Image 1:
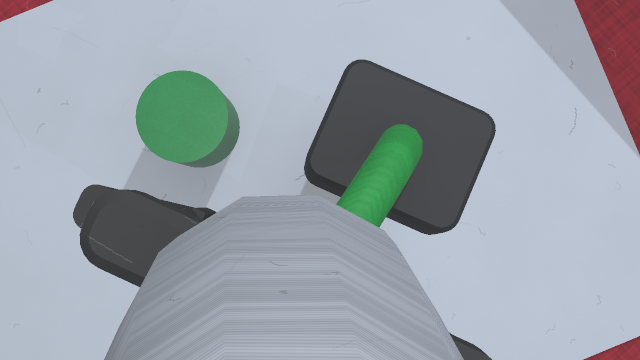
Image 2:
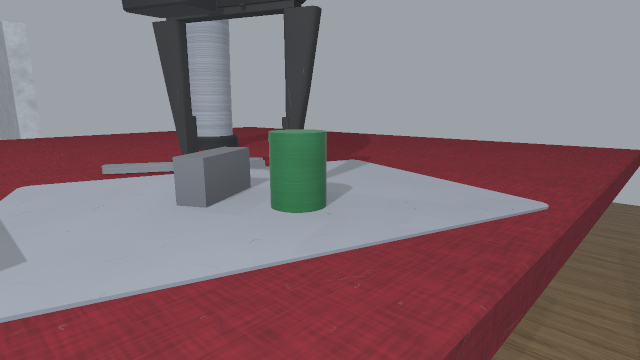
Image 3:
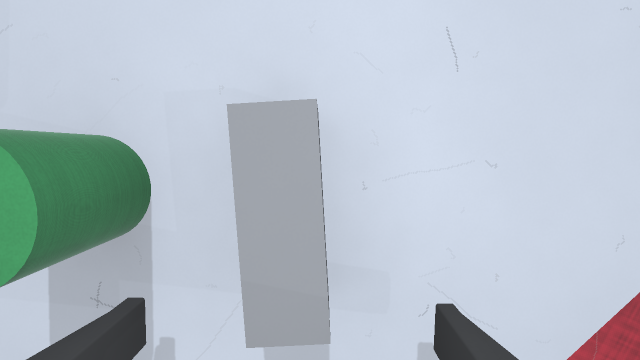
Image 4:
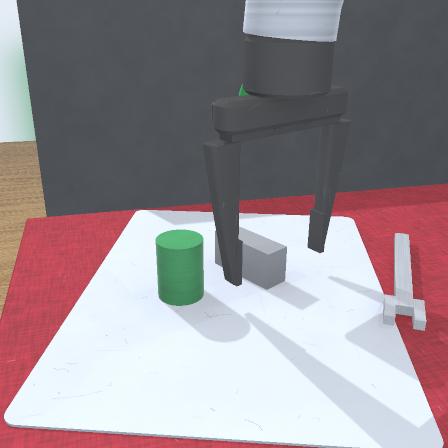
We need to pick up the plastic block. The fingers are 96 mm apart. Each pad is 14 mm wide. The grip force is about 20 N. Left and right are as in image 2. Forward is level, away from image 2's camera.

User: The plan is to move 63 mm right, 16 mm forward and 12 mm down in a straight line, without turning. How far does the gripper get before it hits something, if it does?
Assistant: All the way
